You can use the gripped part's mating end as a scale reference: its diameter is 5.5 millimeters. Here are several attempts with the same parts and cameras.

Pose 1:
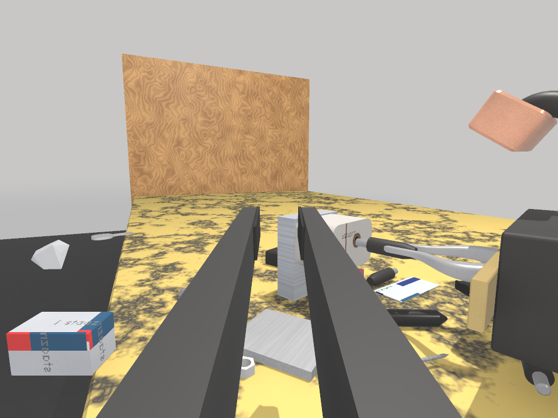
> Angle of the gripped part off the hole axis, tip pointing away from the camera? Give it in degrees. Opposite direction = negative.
0

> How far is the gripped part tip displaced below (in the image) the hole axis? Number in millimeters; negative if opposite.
1.2

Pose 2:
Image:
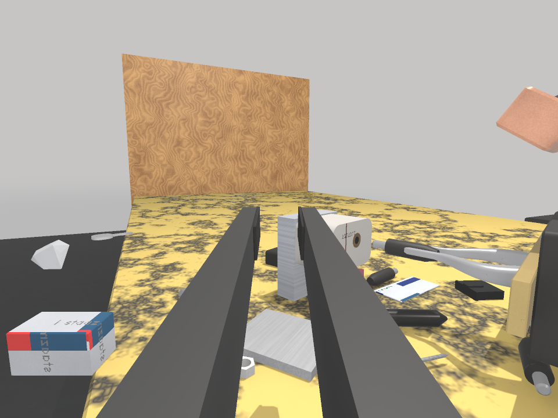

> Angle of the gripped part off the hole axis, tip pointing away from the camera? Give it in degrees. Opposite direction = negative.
0

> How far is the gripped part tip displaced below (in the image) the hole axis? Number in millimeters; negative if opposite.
0.0
